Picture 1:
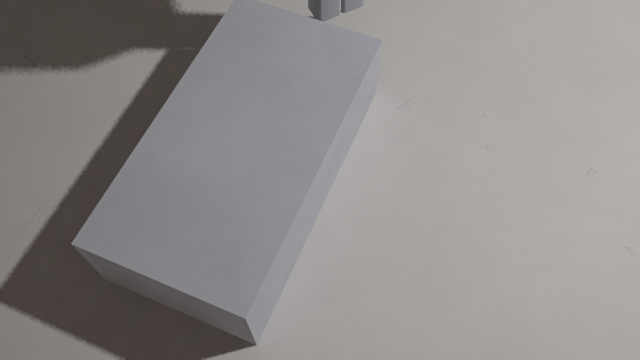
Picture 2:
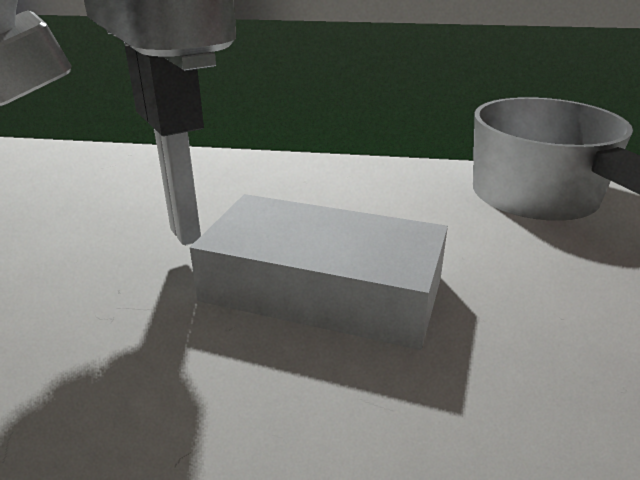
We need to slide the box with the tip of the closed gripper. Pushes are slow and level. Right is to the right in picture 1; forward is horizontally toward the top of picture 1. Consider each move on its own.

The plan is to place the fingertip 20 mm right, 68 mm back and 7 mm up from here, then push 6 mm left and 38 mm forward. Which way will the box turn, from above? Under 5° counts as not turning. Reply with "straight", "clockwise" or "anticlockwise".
anticlockwise

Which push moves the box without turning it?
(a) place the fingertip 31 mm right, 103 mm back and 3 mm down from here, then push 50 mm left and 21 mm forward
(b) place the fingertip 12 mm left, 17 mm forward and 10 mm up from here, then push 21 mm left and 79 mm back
(b)

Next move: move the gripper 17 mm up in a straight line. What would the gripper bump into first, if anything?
Nothing

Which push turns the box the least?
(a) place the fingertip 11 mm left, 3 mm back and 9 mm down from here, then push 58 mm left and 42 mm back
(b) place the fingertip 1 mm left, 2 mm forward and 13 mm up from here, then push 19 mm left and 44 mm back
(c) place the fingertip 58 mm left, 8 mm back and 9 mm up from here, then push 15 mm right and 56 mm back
(b)

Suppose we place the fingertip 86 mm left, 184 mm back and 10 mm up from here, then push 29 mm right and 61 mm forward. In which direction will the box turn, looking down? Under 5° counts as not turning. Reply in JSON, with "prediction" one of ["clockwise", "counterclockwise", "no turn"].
{"prediction": "no turn"}

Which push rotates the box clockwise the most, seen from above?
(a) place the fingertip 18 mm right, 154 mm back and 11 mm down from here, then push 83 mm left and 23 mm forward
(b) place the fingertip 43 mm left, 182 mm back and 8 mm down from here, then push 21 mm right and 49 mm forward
(a)
